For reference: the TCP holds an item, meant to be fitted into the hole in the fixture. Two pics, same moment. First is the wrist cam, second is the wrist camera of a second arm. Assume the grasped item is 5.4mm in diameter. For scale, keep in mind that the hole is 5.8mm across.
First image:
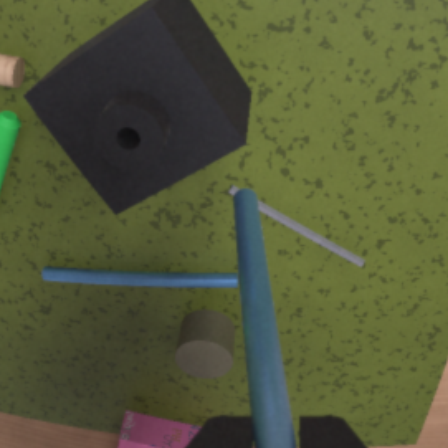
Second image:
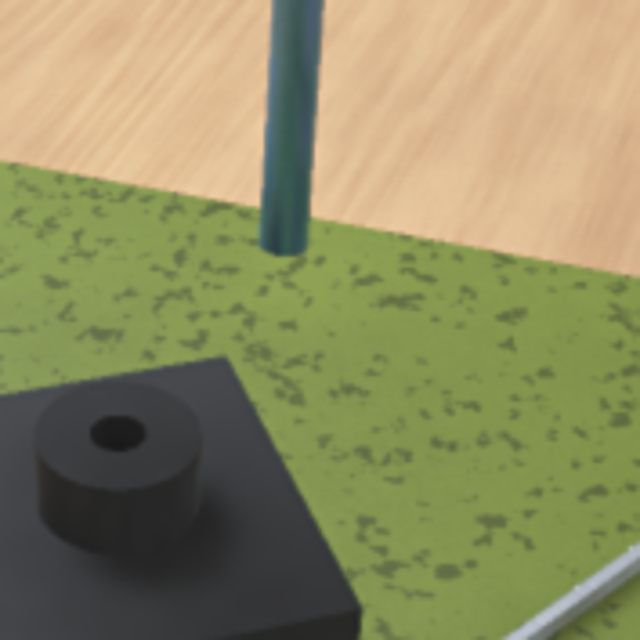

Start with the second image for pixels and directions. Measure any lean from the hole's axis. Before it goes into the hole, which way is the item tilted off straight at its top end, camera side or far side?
Far side

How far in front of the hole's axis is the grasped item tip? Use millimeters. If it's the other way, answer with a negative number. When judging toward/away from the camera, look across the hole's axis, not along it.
-24
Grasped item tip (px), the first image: (245, 199)
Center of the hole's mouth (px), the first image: (128, 138)
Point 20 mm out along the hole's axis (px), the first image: (105, 181)
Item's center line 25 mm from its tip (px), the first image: (252, 267)
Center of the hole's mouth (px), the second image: (118, 433)
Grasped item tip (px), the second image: (283, 244)
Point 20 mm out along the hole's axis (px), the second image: (118, 270)
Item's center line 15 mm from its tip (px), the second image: (291, 118)
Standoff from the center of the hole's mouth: 7 mm
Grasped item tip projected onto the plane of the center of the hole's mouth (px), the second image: (280, 299)
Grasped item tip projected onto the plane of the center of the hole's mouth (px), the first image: (246, 182)

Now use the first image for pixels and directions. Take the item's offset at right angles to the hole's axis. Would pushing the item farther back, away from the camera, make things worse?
Yes
